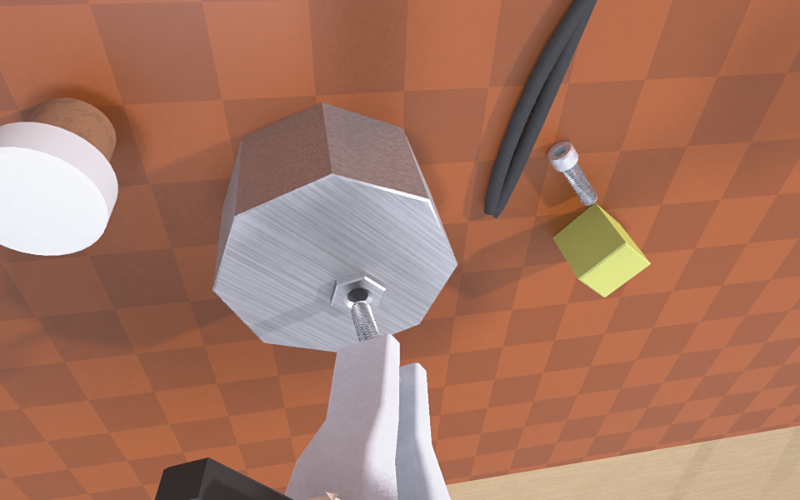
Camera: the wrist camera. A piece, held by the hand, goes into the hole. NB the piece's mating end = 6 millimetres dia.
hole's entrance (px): (358, 298)
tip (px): (359, 307)
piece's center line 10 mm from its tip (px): (367, 332)
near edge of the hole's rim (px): (357, 290)
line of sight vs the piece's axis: 45°
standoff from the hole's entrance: 4 mm
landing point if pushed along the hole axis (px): (358, 298)

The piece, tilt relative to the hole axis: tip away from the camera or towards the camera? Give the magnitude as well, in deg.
3° away

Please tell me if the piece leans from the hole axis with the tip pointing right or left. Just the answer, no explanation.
left

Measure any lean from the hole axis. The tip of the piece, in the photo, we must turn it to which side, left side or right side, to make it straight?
right

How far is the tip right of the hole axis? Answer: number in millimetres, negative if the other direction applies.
0
